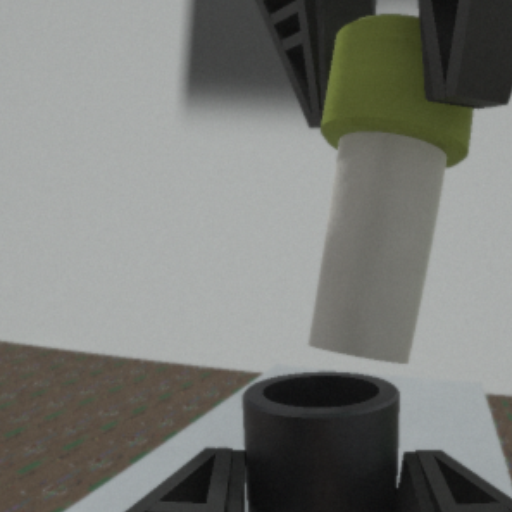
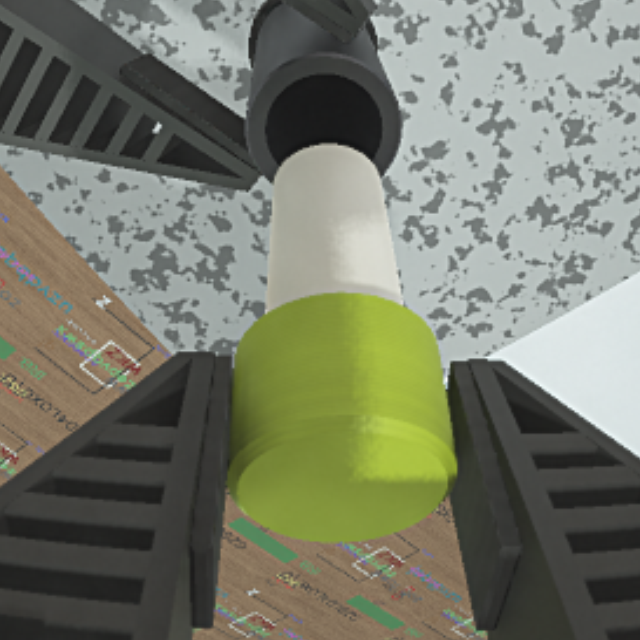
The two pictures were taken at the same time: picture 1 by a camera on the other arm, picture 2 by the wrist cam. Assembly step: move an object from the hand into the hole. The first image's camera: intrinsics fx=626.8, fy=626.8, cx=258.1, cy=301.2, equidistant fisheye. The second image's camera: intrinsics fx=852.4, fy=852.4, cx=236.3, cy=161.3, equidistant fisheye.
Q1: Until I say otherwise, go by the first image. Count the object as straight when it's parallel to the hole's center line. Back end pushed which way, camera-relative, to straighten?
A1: Toward the camera.

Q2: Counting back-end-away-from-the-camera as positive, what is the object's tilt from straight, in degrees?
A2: 9 degrees

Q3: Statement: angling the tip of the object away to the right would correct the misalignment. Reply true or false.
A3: true

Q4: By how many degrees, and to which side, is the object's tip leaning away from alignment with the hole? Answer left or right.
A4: 12 degrees, left

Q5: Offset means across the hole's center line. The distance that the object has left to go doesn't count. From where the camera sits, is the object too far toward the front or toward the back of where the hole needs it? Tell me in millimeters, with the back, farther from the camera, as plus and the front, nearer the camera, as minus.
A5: +4 mm

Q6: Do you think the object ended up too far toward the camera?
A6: No
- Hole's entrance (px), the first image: x=321, y=390
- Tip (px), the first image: x=358, y=354
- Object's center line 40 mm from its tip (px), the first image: x=403, y=75
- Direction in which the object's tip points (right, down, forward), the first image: [-0.18, 0.98, 0.00]
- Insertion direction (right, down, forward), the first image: [0.04, 0.99, 0.13]
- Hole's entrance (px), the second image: x=324, y=130
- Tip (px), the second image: x=327, y=188
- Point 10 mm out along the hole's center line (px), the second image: x=327, y=157
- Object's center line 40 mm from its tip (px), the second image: x=340, y=448
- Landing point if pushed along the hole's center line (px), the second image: x=325, y=177
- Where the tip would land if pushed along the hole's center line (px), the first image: x=358, y=381
